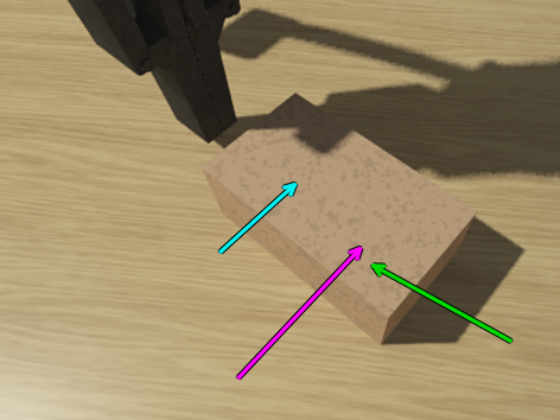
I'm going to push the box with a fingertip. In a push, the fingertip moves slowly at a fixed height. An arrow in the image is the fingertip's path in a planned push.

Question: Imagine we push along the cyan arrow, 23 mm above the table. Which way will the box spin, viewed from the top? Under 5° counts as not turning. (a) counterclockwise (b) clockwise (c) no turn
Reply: b
